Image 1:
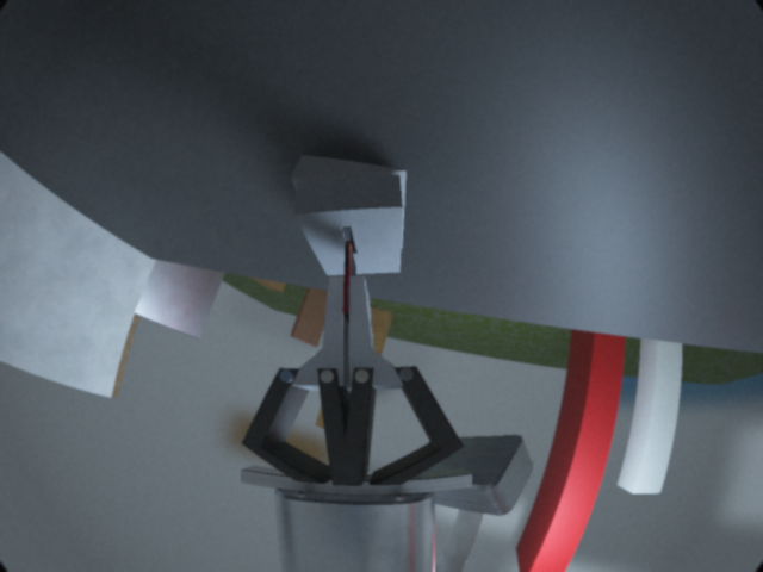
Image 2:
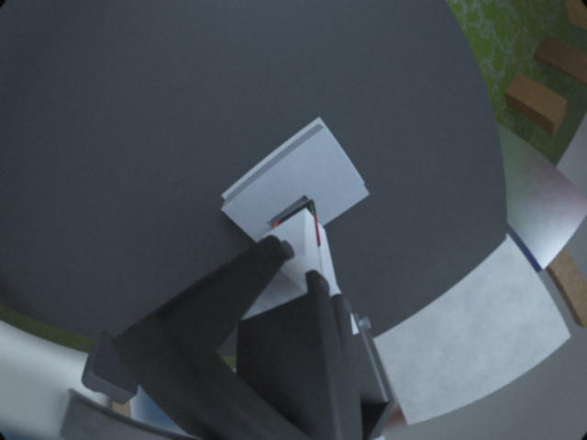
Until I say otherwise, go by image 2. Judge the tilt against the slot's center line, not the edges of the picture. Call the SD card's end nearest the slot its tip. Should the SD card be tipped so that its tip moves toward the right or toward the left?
Its tip should move toward the left.

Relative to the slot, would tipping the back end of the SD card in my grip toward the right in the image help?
Yes

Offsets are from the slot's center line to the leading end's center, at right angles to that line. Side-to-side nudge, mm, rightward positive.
-2.8 mm

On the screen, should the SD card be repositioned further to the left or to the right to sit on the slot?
It should be repositioned further to the left.

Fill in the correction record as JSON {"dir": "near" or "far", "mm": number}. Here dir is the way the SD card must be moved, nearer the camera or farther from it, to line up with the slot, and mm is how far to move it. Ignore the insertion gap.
{"dir": "far", "mm": 2.0}

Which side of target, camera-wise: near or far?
Near.

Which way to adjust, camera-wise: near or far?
Far.

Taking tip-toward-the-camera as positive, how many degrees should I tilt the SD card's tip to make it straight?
-2.6 degrees

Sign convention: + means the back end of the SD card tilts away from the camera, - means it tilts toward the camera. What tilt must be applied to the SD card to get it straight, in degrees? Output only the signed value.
-2.6
